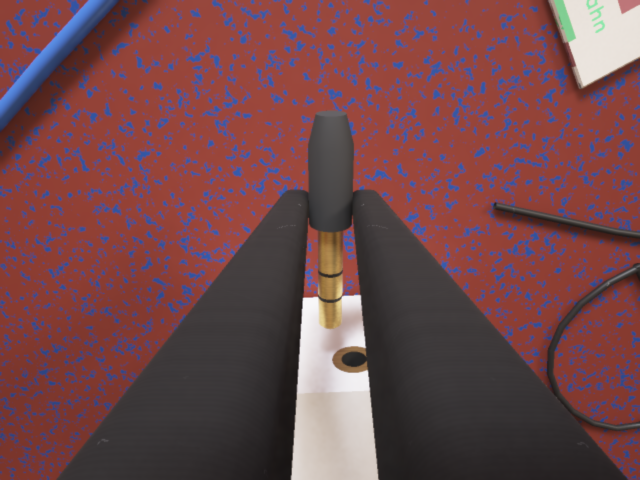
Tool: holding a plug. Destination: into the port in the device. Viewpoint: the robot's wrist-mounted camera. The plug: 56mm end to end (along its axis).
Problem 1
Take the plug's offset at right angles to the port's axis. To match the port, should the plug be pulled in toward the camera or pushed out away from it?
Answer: Pulled in
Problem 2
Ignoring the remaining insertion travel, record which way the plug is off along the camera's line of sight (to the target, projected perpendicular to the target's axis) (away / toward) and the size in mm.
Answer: Away, 1.0 mm
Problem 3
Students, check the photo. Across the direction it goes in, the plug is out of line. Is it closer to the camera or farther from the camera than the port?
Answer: Farther
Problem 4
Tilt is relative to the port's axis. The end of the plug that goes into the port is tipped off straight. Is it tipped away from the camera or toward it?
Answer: away
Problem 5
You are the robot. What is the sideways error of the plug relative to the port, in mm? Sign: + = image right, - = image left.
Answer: -6.0 mm
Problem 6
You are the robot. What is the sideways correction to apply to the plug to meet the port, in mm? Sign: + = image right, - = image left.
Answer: +6.0 mm
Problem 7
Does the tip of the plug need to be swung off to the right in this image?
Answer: Yes.
